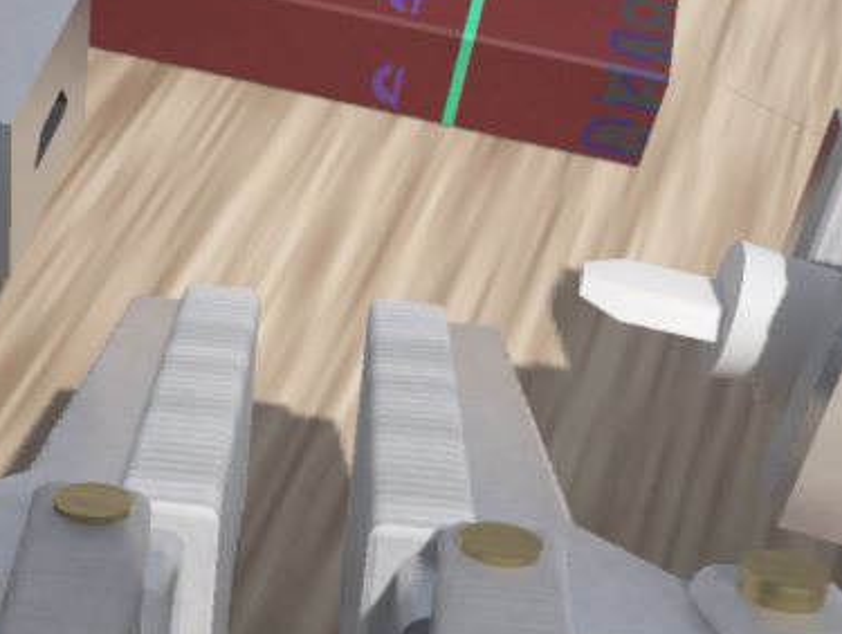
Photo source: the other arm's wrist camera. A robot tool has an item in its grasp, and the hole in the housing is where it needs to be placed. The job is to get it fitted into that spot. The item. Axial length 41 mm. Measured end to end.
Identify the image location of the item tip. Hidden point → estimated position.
(581, 276)
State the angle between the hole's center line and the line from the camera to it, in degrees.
77°
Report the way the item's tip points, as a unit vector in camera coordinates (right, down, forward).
[-0.97, -0.23, 0.11]
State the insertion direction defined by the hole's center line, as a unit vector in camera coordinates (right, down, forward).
[-0.96, -0.23, 0.14]
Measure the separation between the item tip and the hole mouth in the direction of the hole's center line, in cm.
4.58 cm
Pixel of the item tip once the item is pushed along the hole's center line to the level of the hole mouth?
(49, 157)
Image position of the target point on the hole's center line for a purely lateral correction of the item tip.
(592, 243)
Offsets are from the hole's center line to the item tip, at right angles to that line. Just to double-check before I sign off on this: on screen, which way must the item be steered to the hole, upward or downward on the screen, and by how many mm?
Upward, 2.8 mm
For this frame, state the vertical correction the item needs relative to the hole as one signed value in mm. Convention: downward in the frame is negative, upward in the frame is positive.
+2.8 mm
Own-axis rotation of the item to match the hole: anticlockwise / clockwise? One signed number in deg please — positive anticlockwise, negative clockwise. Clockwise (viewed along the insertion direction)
14
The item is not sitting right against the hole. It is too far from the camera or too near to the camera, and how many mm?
Too far from the camera, by 2.1 mm.
